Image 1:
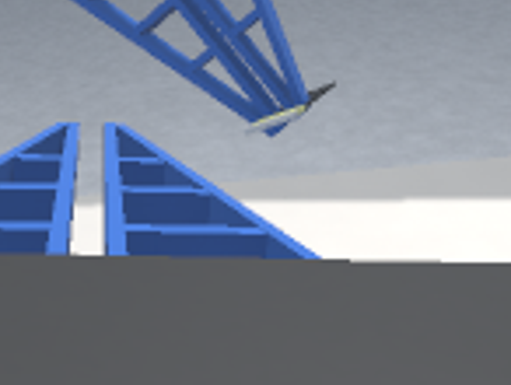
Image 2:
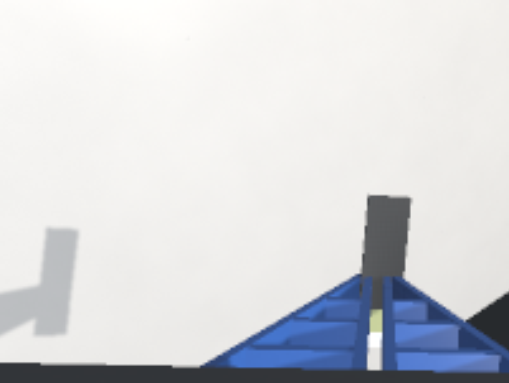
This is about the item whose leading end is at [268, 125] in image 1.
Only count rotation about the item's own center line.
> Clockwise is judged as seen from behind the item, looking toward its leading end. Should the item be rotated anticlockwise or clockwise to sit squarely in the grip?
clockwise

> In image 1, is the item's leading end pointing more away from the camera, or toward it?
toward

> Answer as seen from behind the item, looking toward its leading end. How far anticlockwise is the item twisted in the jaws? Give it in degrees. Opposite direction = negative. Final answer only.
17
